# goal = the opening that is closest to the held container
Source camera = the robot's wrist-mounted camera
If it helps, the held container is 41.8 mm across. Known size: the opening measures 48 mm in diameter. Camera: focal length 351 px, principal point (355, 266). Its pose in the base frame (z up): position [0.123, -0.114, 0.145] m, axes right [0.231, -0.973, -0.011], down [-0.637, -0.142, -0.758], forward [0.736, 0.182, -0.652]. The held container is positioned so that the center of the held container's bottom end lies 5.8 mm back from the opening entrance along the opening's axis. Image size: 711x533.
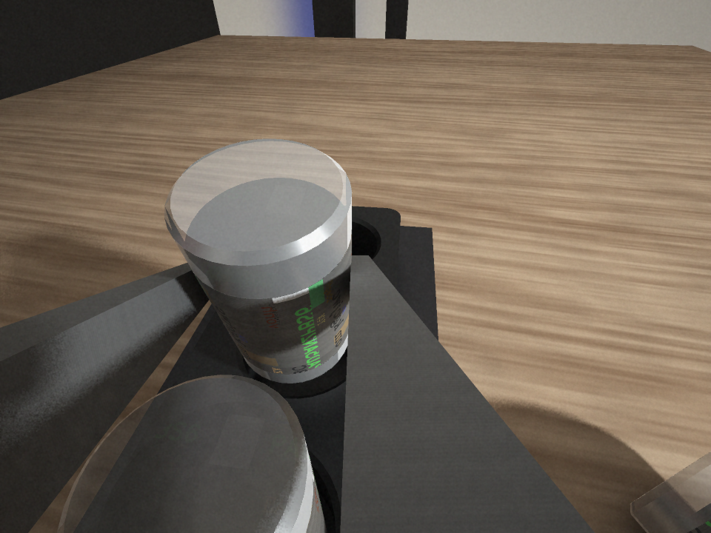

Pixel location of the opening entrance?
(303, 337)

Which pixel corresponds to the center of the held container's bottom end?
(296, 330)

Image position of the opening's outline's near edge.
(313, 391)

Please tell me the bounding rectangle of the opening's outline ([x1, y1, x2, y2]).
[241, 294, 363, 393]

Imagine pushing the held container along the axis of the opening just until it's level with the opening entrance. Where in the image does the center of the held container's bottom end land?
(298, 340)

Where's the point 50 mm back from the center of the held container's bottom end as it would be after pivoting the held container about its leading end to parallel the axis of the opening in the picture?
(275, 220)

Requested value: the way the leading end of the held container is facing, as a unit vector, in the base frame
[0.19, 0.07, -0.98]

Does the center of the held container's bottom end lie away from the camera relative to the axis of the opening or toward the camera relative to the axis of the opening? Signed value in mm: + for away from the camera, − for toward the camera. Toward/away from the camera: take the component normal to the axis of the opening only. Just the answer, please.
-1

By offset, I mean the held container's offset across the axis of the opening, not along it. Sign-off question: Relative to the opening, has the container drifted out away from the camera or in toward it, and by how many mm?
In toward the camera, 1 mm

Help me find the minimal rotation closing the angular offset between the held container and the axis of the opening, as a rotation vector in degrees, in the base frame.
[-4, 11, 0]

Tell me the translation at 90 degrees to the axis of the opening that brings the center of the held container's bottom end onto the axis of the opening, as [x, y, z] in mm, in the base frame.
[1.8, -1.5, 0.0]

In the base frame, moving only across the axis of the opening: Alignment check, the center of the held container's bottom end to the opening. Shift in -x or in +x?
+x

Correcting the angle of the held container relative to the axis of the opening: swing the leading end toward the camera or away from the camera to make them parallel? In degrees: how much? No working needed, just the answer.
toward, 12°

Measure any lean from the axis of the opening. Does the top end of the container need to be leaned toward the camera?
No
